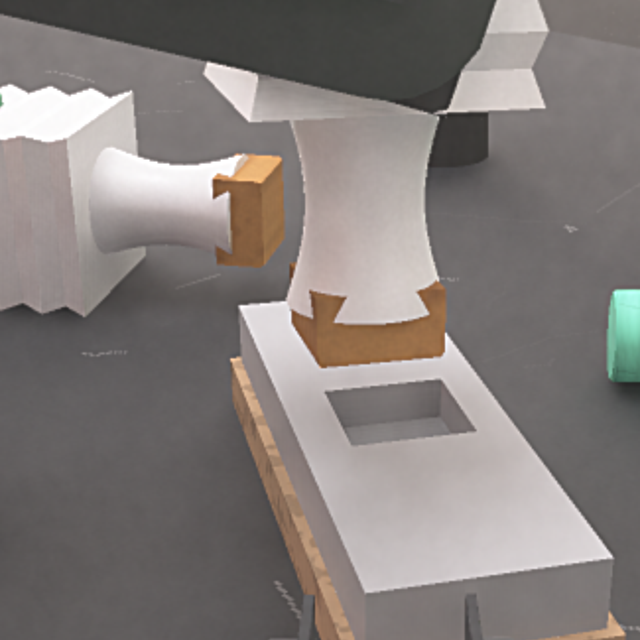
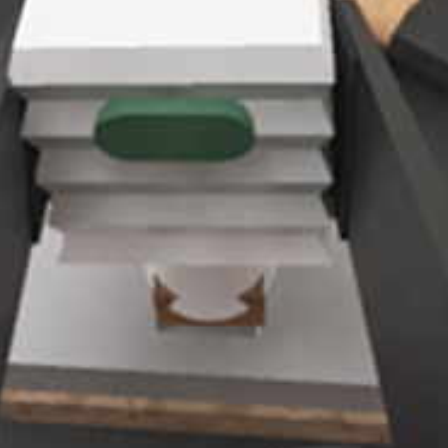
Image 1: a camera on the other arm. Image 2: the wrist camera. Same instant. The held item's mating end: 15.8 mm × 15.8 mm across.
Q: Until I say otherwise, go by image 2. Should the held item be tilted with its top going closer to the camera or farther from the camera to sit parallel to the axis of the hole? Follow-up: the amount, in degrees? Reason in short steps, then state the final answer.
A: Tip at [213, 277]
50 mm back along its center line: [188, 53]
If it were straight, that would be at [218, 59]
The difference has a component of 5.5 px farther from the camera
At about 6.31 px/mm, that's 5.5 / 6.31 = 0.9 mm
Its top leans asin(0.9 / 50) = 1° that way, so its tip points closer to the camera
=> Closer, 1°

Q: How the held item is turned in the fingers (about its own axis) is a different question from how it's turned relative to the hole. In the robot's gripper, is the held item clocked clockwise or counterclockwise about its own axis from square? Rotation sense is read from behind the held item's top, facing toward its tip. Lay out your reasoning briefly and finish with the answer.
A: Across its tip, its midline runs from [165, 277] to [262, 278]
Square in the fingers, that would run from [165, 280] to [262, 275]
So it's rolled about 4° clockwise
=> Clockwise

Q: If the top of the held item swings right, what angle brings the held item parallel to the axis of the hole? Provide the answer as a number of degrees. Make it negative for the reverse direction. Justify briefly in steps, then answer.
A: Tip at [213, 277]
50 mm back along its center line: [188, 53]
If it were straight, that would be at [218, 59]
The difference has a component of 30.1 px left
At about 8.2 px/mm, that's 30.1 / 8.2 = 3.7 mm
Its top leans asin(3.7 / 50) = 4° that way, so its tip points right
=> 4

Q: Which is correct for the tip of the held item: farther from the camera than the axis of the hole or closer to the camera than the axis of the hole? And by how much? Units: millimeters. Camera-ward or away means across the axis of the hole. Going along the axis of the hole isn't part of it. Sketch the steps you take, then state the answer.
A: Image 2: tip at [213, 277], hole at [208, 284]
Image 1: tip at [366, 342], hole at [398, 410]
Let g be the gap along the axis, d the offset away from image 2's camera, and s the offset to the right in image 2
s ≈ 0.8 mm
In image 2 it looks 1.0 mm out along the axis: 0.48 g + 0.88 d = 1.0
In image 1 it looks 8.5 mm out along the axis: 0.9 g + 0.13 d - 0.42 s = 8.5
Solving: g = 10.5 mm, d = -4.6 mm
=> Closer, 4.6 mm
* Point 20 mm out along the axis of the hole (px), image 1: [399, 265]
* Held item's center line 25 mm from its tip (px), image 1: [364, 142]
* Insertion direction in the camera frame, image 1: [-0.01, 0.88, 0.47]
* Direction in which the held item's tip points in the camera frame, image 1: [0.00, 0.92, 0.40]
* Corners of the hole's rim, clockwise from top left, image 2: [163, 236], [258, 241], [257, 337], [154, 331]
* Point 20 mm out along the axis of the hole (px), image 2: [209, 215]
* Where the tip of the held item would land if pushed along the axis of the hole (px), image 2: [212, 312]
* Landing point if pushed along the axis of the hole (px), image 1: [366, 417]
